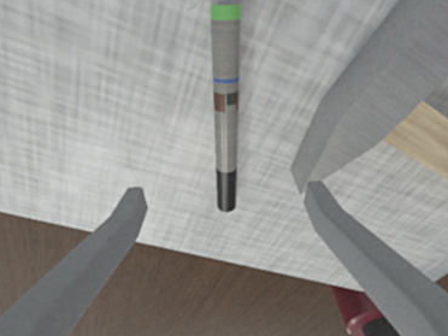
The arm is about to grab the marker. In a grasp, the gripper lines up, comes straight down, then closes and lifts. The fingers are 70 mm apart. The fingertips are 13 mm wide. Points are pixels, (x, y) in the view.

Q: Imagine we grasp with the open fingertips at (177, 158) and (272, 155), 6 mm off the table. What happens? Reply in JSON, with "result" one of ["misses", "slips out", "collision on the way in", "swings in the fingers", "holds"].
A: {"result": "holds"}
